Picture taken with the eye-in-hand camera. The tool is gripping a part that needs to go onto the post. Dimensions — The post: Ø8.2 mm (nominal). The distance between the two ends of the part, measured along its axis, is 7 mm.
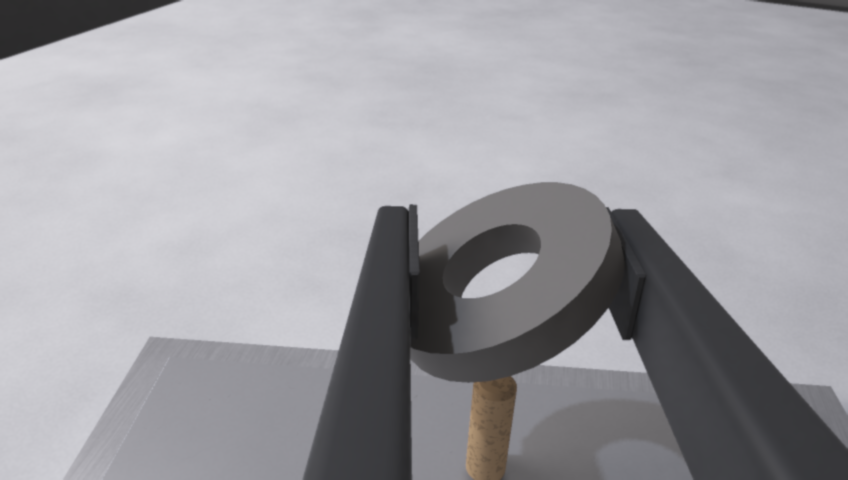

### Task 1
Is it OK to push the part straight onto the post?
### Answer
Not yet. Tilt the part's top 28° right and 6° away from the camera, pivoting on its lower end. Then push it straight on.
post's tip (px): [495, 381]
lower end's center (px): [507, 288]
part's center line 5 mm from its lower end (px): [495, 267]
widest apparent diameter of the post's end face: 33 px
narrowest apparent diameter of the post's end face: 23 px
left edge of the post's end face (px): [479, 379]
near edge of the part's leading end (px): [502, 379]
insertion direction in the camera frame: [-0.02, 0.83, 0.56]
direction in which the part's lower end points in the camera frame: [0.47, 0.73, 0.49]
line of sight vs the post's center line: 46°
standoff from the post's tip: 21.4 mm
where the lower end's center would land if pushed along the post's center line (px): [496, 380]
